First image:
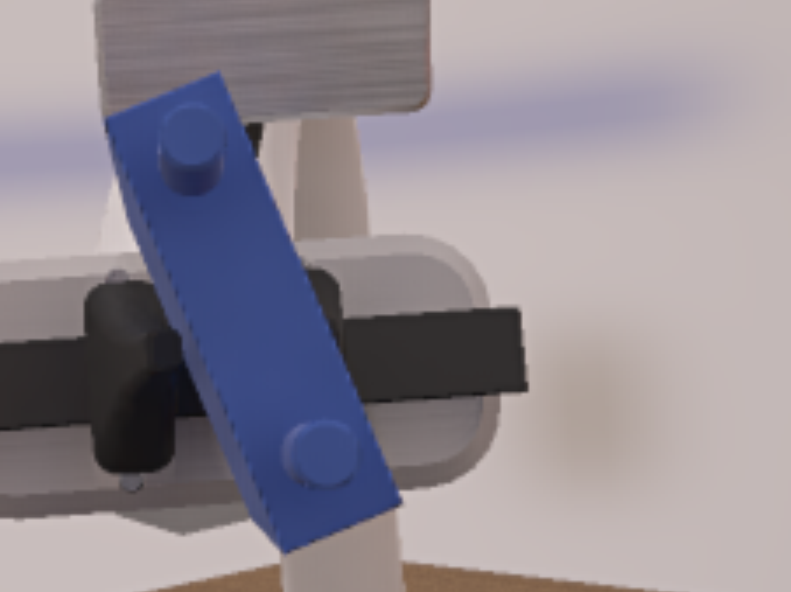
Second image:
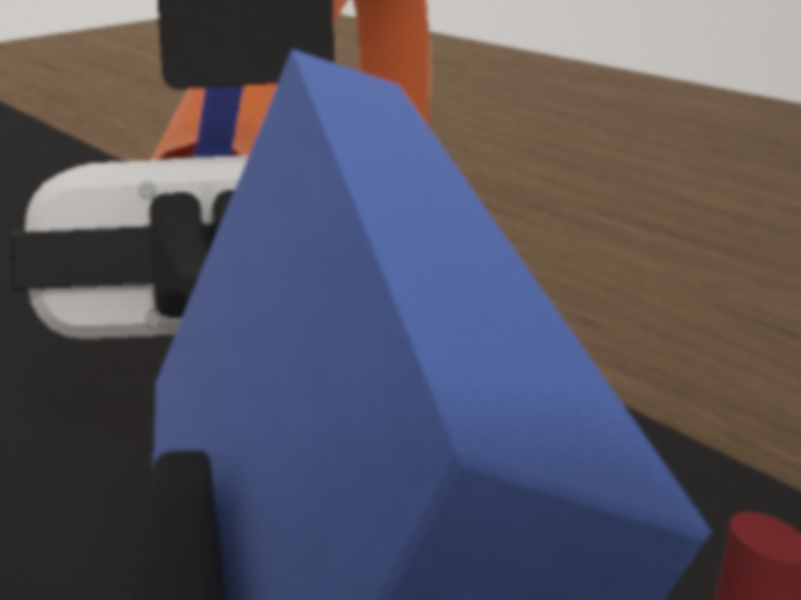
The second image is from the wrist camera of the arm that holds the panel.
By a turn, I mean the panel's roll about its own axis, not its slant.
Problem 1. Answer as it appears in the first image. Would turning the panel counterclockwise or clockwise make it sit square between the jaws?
clockwise

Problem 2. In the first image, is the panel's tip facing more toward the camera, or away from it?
toward

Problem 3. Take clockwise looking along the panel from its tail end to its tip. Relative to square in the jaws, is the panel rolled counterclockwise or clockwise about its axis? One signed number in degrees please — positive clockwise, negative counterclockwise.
18

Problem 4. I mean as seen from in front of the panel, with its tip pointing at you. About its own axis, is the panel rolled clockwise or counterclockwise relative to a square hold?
counterclockwise
